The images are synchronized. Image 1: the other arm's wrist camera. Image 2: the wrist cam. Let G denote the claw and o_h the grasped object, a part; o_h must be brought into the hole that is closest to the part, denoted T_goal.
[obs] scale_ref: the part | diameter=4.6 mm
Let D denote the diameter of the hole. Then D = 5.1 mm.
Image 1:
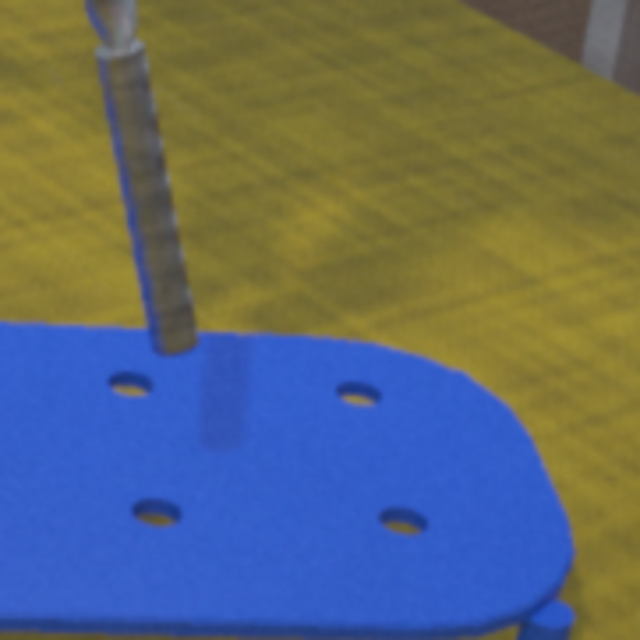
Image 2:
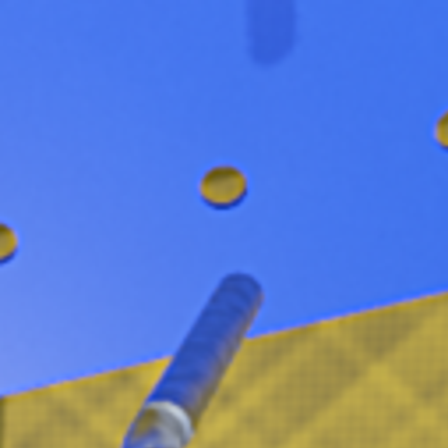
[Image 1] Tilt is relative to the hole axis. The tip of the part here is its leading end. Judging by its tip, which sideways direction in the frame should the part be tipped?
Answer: Left

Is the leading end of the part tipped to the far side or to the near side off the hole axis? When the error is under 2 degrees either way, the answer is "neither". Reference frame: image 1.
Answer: near side

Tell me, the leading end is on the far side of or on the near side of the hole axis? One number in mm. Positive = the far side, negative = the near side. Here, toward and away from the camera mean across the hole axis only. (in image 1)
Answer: -2.8

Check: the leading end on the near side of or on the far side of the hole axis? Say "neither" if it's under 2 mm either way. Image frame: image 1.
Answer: near side

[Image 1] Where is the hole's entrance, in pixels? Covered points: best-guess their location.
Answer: (157,512)

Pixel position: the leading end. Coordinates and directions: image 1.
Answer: (176,349)

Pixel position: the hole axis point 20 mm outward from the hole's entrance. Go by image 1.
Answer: (181,334)

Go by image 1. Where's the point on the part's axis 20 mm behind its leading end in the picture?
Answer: (138,151)

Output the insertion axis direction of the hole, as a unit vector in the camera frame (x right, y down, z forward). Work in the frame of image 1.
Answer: [-0.13, 0.91, 0.40]

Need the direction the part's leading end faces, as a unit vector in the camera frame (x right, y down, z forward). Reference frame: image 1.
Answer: [0.17, 0.94, 0.30]

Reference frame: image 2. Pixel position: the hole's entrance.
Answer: (223,187)

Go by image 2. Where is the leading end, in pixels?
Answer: (240,293)

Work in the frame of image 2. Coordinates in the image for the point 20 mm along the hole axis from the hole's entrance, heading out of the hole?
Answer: (242,267)

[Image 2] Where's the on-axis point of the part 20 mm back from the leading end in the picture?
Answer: (192,377)

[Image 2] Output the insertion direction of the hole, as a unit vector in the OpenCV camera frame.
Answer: [0.01, -0.36, 0.93]

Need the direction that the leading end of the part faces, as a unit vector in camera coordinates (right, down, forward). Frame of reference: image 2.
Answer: [0.31, -0.29, 0.91]

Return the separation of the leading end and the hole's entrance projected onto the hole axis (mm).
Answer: 19.9

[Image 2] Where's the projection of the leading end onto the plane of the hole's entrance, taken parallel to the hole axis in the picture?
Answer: (222,212)

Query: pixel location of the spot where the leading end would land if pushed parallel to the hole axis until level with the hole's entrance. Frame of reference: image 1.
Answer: (152,527)
